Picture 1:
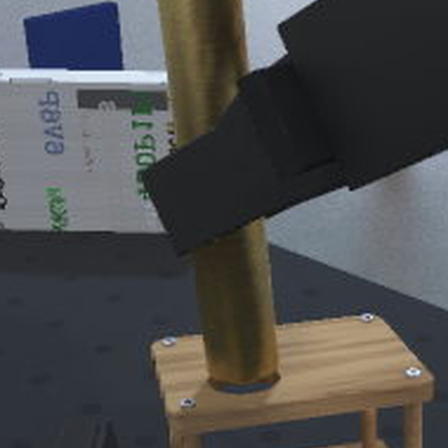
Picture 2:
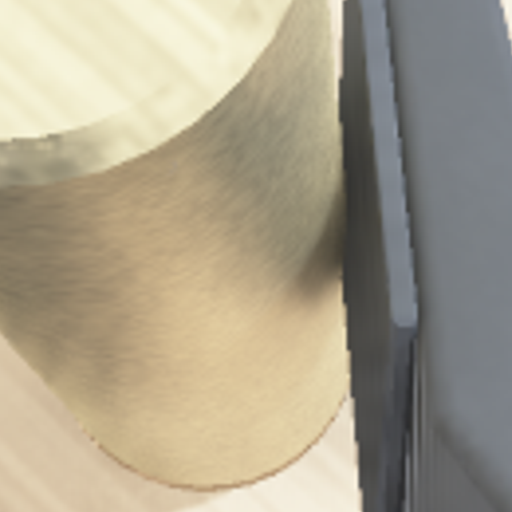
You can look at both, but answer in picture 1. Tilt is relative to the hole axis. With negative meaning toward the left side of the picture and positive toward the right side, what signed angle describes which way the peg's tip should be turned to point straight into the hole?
-3°
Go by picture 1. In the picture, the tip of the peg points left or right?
right
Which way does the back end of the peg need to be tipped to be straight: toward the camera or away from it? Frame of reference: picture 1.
The back end needs to be tipped away from the camera.
